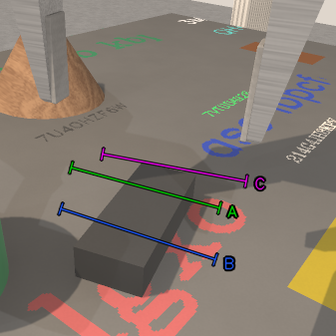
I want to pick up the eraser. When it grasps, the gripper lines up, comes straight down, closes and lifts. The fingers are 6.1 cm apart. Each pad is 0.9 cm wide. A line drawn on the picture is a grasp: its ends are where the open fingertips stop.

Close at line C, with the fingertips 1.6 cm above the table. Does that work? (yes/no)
no
